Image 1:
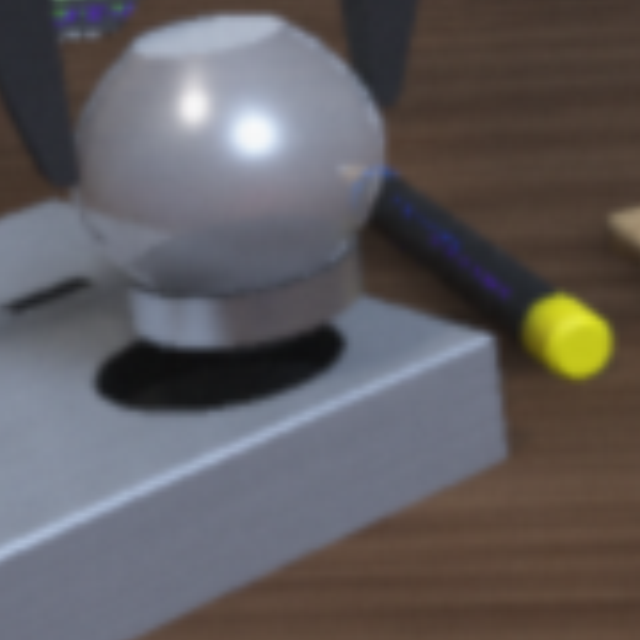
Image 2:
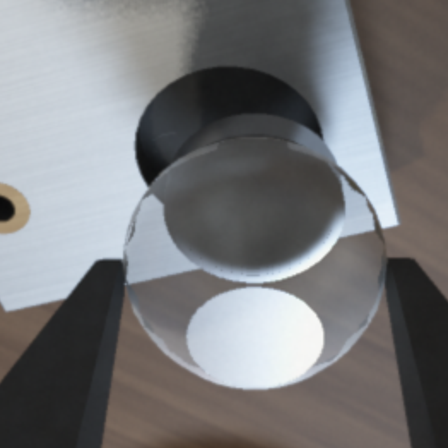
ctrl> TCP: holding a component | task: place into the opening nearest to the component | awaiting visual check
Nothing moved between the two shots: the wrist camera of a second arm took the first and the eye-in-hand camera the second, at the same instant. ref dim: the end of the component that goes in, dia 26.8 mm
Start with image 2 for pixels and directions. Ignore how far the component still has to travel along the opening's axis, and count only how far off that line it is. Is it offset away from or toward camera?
Away
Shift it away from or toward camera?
Toward
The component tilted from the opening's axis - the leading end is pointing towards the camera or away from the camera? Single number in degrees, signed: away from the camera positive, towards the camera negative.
0
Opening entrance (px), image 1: (219, 360)
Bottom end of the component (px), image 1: (253, 333)
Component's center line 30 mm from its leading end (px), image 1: (214, 84)
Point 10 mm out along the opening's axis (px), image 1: (206, 280)
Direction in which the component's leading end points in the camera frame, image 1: [0.09, 0.87, 0.49]
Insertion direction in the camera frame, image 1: [0.09, 0.87, 0.49]
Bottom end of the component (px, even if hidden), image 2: (253, 176)
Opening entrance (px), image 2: (229, 152)
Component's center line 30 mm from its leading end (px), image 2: (254, 307)
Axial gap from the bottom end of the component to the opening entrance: 3 mm
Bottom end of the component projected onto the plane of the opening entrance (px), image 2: (253, 165)
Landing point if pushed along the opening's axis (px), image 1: (257, 357)
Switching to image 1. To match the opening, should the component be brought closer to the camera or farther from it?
Farther
